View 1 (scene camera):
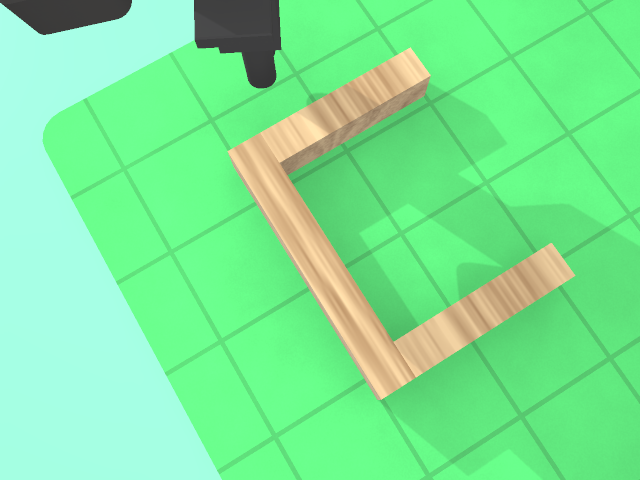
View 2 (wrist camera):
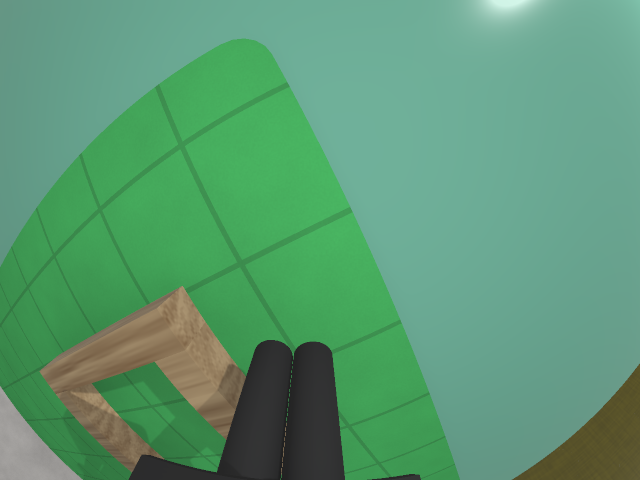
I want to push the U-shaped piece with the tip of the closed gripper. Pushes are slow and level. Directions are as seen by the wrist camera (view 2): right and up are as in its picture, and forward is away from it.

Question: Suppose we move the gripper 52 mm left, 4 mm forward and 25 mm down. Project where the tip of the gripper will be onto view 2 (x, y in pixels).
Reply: (173, 392)

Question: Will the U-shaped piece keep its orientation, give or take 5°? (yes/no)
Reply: yes

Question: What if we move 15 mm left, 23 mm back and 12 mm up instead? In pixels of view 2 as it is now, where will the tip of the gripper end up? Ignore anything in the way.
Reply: (225, 344)
